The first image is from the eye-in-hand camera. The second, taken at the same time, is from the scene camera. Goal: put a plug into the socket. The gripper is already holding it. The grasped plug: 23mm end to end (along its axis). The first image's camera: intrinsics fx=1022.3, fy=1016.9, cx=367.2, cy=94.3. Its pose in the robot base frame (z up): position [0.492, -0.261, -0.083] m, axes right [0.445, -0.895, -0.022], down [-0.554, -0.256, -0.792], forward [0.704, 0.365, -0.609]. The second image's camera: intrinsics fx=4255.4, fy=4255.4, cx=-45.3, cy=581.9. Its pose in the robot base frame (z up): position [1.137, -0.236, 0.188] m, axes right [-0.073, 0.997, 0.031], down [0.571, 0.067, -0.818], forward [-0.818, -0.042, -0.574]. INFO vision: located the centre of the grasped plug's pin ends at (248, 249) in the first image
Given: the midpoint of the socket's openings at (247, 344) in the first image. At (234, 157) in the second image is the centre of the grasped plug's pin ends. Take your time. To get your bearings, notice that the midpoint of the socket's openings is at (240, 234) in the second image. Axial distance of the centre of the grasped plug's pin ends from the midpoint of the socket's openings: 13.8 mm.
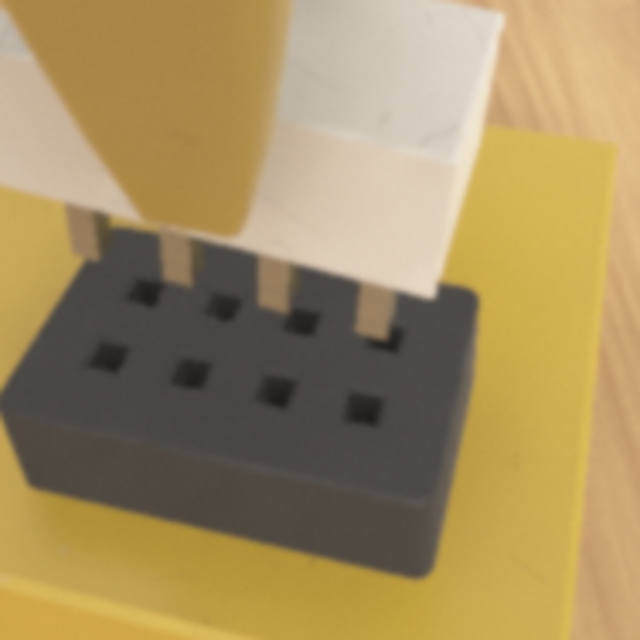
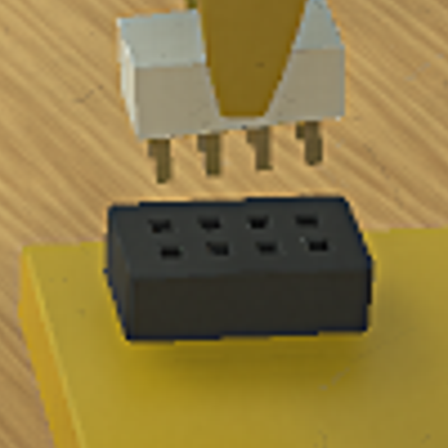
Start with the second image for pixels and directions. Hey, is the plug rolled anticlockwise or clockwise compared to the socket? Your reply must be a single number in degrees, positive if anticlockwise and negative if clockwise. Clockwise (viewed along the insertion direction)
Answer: -1.2
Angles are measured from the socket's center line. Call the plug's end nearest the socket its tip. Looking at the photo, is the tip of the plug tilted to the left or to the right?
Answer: To the right.
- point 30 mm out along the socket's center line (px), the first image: (209, 85)
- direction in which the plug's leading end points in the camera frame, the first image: [-0.07, 0.77, 0.63]
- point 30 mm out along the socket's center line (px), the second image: (253, 69)
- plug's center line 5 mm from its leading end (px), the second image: (233, 130)
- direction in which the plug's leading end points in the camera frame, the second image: [0.07, 0.81, 0.58]
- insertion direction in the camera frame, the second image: [-0.03, 0.82, 0.57]
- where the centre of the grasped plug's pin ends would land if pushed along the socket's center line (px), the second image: (228, 232)
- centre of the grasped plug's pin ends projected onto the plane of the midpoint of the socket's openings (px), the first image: (262, 355)
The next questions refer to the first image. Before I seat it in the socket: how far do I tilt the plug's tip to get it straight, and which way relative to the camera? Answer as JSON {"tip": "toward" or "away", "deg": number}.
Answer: {"tip": "toward", "deg": 2.6}
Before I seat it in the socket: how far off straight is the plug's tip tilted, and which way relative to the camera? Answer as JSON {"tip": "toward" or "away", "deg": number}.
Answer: {"tip": "away", "deg": 2.6}
